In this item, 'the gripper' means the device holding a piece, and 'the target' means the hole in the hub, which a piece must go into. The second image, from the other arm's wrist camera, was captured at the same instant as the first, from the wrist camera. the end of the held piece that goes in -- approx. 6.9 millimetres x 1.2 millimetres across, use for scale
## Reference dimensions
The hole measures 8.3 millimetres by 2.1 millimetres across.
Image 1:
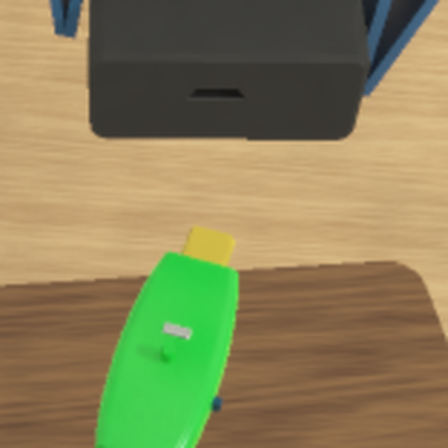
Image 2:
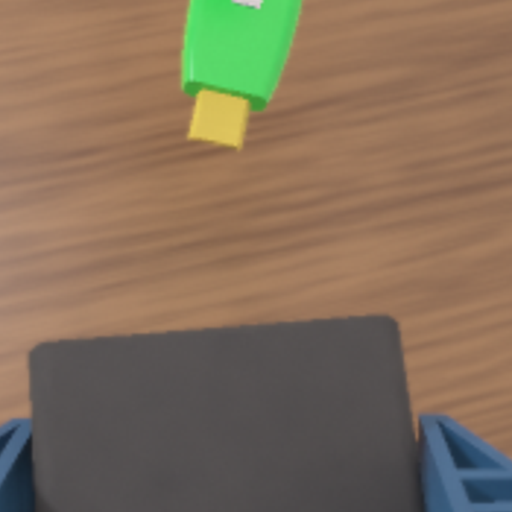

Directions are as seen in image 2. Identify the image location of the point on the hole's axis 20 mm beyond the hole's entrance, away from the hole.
(208, 179)
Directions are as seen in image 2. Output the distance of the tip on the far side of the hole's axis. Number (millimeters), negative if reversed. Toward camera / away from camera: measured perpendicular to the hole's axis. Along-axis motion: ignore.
1.1
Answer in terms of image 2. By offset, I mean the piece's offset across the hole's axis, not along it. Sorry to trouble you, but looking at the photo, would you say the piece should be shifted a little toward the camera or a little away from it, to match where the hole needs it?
toward
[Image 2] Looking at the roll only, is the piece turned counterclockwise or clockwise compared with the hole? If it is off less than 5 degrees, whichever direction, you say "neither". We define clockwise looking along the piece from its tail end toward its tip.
neither
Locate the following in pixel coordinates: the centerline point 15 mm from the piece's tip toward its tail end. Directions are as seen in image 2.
(237, 38)
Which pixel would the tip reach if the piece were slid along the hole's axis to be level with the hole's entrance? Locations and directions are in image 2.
(234, 338)
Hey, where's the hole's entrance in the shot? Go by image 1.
(217, 94)
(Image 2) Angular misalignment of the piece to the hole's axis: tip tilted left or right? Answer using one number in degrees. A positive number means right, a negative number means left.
-17
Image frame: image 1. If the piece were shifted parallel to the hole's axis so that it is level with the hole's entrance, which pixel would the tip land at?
(208, 98)
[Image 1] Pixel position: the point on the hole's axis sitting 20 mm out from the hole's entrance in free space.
(221, 199)
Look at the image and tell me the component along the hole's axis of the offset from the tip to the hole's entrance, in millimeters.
25.0 mm
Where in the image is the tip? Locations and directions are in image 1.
(212, 232)
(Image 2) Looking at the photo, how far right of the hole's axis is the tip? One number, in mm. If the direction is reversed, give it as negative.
1.2
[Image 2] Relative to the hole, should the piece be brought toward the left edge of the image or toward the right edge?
It should be brought toward the left edge.
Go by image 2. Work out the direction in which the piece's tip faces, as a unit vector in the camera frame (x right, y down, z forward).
[-0.18, 0.92, -0.35]
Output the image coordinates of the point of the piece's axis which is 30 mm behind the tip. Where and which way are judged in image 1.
(151, 415)
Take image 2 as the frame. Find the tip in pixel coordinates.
(215, 142)
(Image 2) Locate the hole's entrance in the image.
(224, 338)
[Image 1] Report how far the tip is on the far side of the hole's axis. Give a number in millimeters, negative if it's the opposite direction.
0.8
